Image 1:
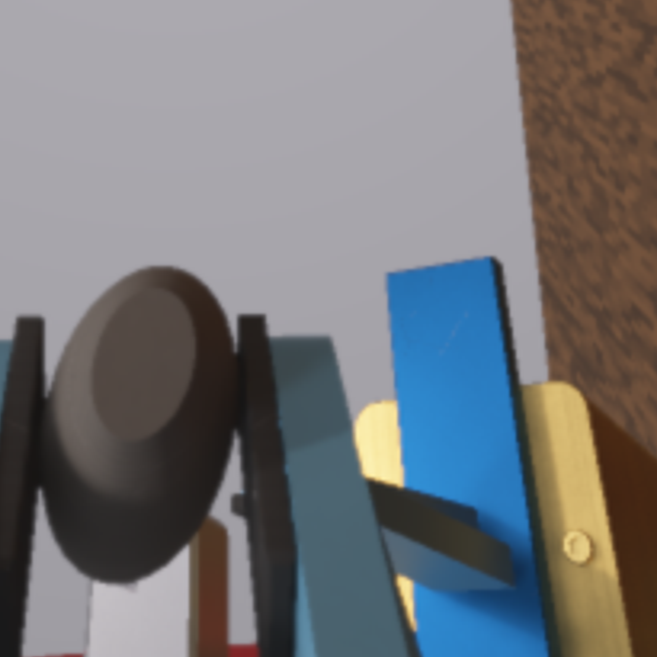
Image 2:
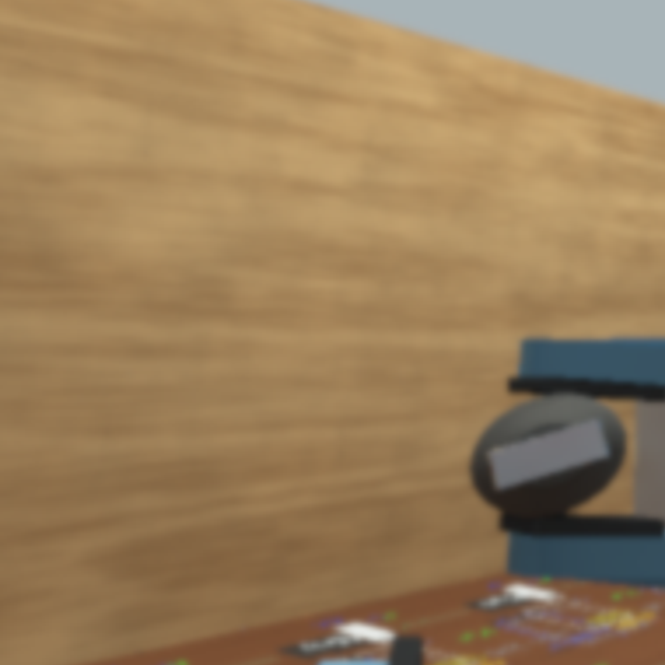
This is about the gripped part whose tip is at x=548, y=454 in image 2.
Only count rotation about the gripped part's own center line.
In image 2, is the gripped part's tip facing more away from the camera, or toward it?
Toward
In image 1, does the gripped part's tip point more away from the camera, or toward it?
Away
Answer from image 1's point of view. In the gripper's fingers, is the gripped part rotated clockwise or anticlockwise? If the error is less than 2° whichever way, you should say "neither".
Clockwise
